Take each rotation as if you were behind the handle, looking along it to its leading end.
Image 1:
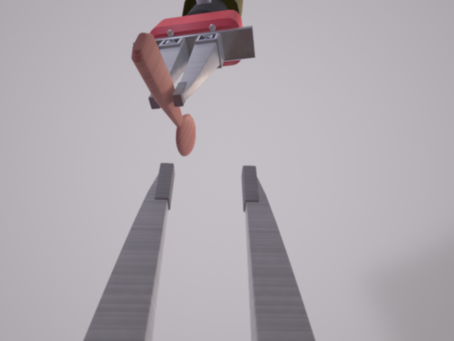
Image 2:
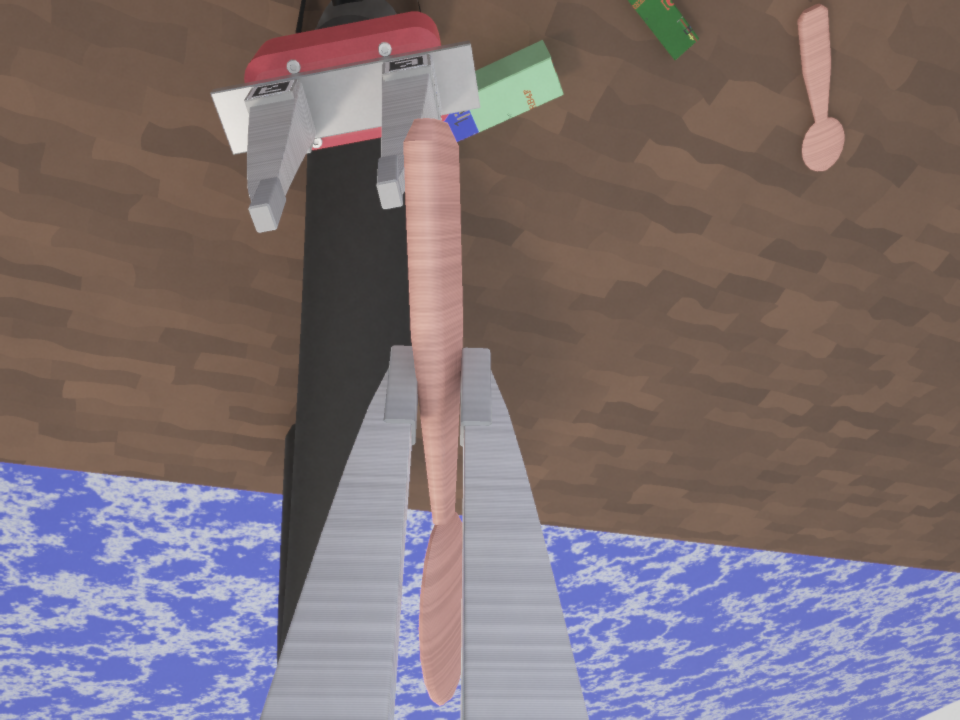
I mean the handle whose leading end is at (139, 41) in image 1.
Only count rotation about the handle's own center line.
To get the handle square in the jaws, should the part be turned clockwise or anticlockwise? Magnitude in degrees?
clockwise, 18.9°
